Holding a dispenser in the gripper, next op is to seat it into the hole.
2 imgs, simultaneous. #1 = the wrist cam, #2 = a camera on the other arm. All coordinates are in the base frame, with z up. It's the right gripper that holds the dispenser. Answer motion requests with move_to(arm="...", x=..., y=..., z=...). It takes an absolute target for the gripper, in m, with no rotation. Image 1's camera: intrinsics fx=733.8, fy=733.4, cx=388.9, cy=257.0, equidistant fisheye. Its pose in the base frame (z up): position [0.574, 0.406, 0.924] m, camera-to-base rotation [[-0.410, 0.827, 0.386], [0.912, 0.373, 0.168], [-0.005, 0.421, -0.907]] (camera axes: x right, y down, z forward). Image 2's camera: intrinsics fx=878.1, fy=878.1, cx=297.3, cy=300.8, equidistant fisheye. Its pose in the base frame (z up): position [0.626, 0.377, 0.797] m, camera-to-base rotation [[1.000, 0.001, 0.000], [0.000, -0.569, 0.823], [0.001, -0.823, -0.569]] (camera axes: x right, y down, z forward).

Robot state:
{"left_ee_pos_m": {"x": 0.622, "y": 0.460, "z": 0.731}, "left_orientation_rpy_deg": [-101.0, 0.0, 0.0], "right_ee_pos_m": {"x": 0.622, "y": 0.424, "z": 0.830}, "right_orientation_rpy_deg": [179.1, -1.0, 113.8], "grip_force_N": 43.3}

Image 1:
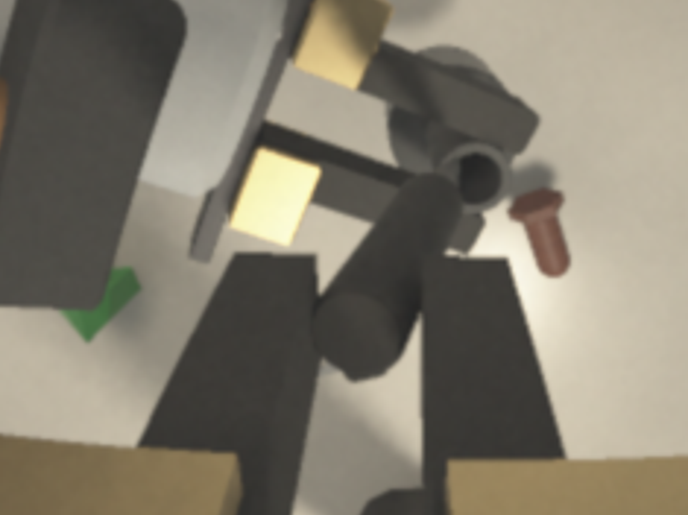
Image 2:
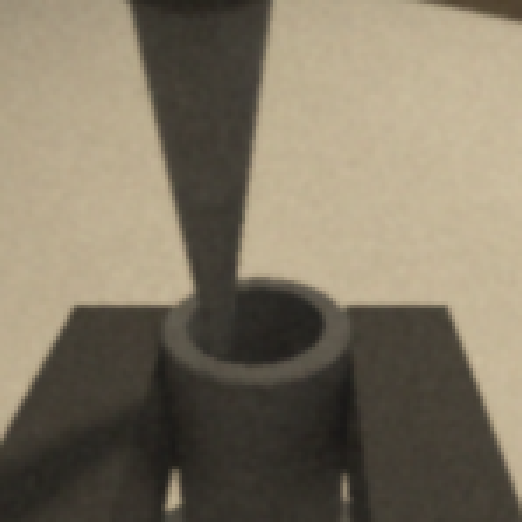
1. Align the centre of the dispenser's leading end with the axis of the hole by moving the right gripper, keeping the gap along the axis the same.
move_to(arm="right", x=0.625, y=0.431, z=0.830)
